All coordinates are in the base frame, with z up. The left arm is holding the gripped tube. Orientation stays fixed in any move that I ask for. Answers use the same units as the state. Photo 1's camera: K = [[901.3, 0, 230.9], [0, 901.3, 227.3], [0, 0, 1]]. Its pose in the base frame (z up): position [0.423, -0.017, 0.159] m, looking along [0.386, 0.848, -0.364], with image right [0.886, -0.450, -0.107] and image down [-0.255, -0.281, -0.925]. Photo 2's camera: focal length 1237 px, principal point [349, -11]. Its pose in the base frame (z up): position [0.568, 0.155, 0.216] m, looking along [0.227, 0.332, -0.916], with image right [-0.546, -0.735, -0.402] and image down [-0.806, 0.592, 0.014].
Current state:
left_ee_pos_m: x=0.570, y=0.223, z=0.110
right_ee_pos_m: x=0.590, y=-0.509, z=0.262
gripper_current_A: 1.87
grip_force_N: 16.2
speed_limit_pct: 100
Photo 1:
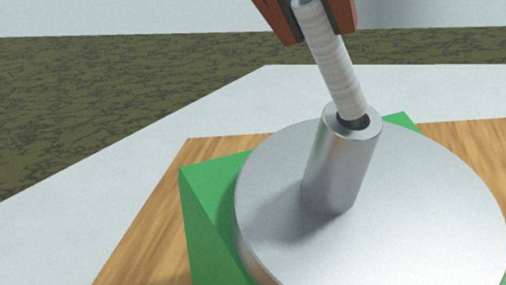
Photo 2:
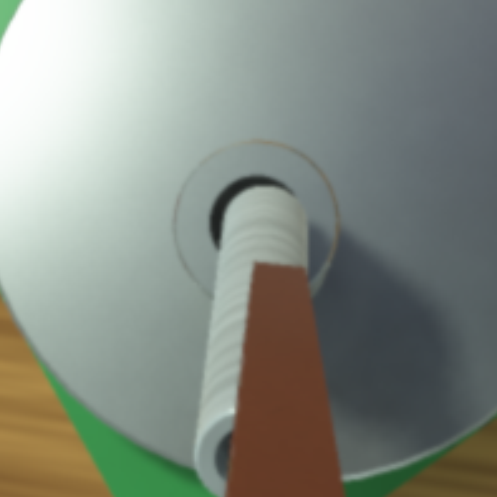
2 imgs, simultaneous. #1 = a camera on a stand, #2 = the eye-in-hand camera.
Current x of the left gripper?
0.570 m
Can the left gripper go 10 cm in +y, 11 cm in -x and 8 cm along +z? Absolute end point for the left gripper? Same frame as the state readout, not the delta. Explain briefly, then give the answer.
Now at x=0.570, y=0.223, z=0.110
Move by x=-0.110, y=0.100, z=0.080
x: 0.570 - 0.110 = 0.460
y: 0.223 + 0.100 = 0.323
z: 0.110 + 0.080 = 0.190
Answer: x=0.460, y=0.323, z=0.190
